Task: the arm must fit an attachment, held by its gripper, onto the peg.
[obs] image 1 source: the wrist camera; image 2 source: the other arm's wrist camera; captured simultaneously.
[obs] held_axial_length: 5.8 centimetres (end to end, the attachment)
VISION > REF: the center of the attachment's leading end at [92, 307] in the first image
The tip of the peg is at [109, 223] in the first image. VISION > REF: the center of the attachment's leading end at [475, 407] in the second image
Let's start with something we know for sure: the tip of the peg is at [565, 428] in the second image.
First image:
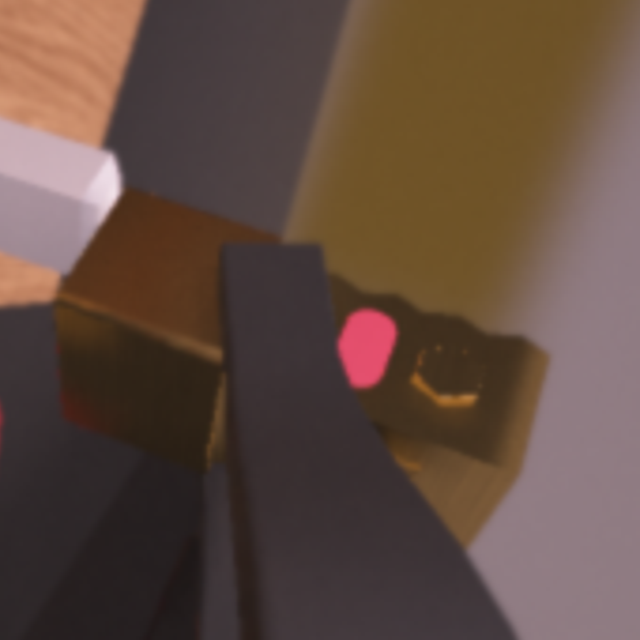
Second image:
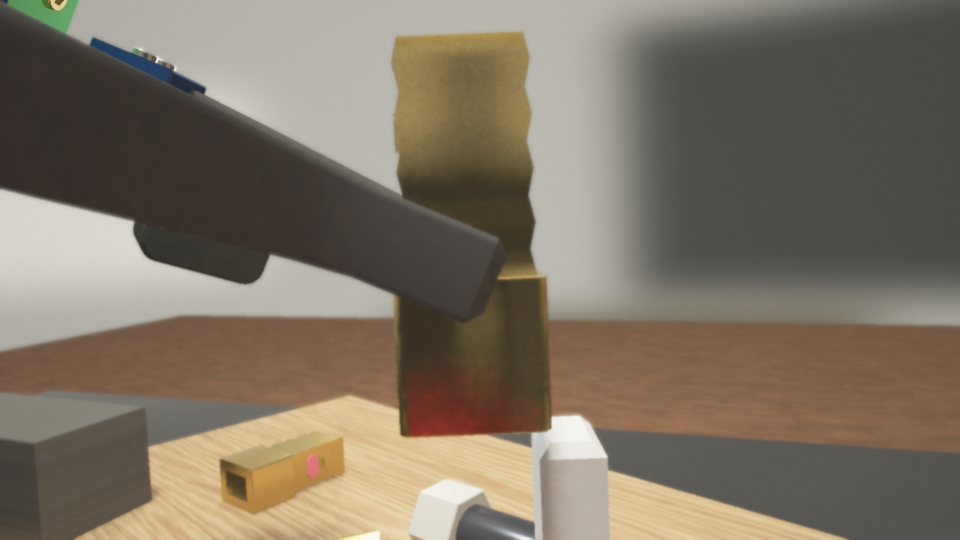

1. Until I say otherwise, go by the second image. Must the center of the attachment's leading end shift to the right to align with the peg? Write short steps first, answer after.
Leading end at [475, 407], peg at [565, 428]
Gap along the axis ≈ 4.5 mm
Pushed straight on, it lands at [476, 433]
Its miss has a component of 89.4 px to the left
Scale that way ≈ 5.97 px/mm
Offset = 89.4 / 5.97 = 15.0 mm
So: yes
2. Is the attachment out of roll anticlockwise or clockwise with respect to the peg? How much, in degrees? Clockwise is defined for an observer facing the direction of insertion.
anticlockwise, 1°
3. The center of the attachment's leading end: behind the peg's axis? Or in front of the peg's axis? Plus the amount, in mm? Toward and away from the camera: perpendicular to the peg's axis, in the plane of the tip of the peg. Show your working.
The second image: leading end at [475, 407], peg at [565, 428]
The first image: leading end at [92, 307], peg at [109, 223]
Let g be the gap along the axis, d the offset away from the second image's camera, and s the offset to the right in the second image
s ≈ -15.0 mm
In the second image it looks 3.4 mm out along the axis: 0.95 g + 0.31 d + 0.02 s = 3.4
In the first image it looks 11.8 mm across the axis (down is positive): -0.7 d - 0.71 s = 11.8
Solving: g = 4.4 mm, d = -1.6 mm
So: in front, 1.6 mm
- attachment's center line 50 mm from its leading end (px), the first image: [442, 433]
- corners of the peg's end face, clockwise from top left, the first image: [118, 176], [117, 239], [100, 267], [99, 205]
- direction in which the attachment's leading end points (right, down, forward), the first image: [-0.91, -0.34, 0.24]
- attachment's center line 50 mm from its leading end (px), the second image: [462, 104]
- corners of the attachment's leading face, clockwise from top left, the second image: [415, 388], [534, 382], [553, 432], [398, 439]
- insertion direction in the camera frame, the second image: [0.04, 1.00, 0.06]
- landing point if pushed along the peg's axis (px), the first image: [64, 296]
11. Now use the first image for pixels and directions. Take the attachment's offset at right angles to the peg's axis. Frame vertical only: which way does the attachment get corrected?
Toward the top
